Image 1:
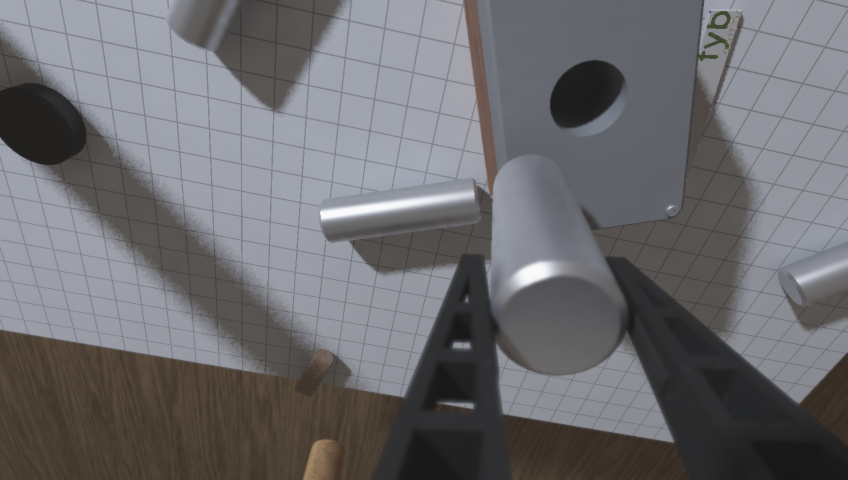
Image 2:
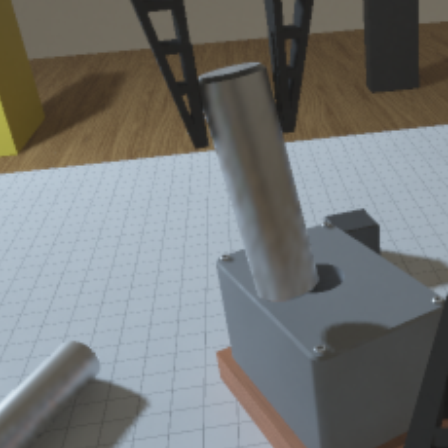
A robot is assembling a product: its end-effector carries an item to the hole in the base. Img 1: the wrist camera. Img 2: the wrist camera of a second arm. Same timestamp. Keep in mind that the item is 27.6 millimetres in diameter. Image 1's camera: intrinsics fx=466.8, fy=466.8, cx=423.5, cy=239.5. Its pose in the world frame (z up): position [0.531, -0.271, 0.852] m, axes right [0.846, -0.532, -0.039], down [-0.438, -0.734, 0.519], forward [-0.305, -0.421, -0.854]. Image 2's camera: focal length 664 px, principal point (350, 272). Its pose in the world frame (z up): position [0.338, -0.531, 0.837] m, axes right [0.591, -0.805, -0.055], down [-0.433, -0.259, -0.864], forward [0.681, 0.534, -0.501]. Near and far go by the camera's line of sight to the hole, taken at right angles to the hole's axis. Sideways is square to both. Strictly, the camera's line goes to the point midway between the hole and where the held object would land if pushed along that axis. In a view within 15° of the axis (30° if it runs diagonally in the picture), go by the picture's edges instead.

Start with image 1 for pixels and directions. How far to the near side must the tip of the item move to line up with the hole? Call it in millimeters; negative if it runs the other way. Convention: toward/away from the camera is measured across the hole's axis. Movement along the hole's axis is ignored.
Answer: 11.8
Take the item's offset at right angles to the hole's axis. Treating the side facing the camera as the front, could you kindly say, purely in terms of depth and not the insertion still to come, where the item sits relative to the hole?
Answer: Behind it
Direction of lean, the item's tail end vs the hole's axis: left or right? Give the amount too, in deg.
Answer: 0.3° left
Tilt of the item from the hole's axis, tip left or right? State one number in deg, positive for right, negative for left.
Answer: 0.3
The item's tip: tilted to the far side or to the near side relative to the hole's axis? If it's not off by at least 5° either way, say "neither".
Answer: far side
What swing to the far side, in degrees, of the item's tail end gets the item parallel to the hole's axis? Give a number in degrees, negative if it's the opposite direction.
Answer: 9.8
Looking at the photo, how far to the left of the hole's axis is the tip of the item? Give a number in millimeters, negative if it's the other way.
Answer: 35.0
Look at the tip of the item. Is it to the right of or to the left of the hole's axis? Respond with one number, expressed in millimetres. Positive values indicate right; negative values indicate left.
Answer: -35.0
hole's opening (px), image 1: (588, 99)
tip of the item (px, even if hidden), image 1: (529, 188)
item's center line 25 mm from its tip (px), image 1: (533, 210)
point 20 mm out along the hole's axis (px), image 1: (603, 115)
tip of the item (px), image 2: (289, 289)
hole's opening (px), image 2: (315, 277)
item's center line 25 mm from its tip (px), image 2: (275, 237)
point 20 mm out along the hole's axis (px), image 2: (312, 242)
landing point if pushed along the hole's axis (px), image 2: (292, 318)
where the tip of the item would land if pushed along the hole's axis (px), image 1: (523, 172)
